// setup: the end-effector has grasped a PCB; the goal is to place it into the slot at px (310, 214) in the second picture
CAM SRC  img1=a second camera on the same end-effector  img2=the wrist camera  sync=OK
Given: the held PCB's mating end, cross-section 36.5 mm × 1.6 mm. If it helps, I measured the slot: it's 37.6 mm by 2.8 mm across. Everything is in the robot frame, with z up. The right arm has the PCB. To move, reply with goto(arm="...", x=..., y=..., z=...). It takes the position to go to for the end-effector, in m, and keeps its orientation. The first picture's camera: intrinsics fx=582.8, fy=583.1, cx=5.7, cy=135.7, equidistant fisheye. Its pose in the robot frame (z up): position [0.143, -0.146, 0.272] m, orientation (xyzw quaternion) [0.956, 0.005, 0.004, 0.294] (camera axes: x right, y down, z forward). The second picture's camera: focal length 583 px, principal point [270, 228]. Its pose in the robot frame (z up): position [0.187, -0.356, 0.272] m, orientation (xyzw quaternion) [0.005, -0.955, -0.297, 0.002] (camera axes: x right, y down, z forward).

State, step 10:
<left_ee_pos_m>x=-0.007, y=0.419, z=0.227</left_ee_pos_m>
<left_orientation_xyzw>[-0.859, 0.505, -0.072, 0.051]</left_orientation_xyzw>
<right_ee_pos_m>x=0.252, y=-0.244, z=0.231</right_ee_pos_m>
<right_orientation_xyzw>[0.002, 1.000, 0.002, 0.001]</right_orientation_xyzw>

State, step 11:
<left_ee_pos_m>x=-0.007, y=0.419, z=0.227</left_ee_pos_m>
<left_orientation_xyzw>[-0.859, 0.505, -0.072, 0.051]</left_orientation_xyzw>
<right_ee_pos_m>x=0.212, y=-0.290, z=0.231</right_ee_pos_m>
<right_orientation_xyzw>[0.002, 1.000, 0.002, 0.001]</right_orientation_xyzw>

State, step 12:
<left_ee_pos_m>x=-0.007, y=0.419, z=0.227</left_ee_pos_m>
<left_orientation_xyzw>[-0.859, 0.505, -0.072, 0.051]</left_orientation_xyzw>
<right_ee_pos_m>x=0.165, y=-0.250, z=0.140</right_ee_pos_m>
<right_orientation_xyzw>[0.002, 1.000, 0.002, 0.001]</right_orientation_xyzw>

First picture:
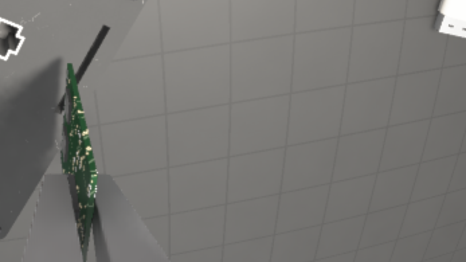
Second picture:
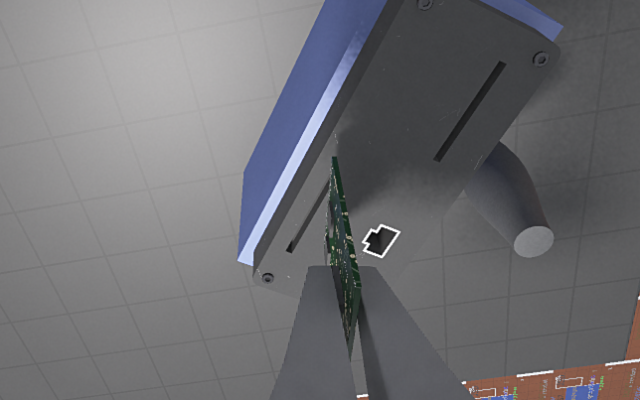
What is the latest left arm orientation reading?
[-0.859, 0.505, -0.072, 0.051]
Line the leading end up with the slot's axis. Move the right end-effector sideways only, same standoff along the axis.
goto(arm="right", x=0.171, y=-0.239, z=0.140)
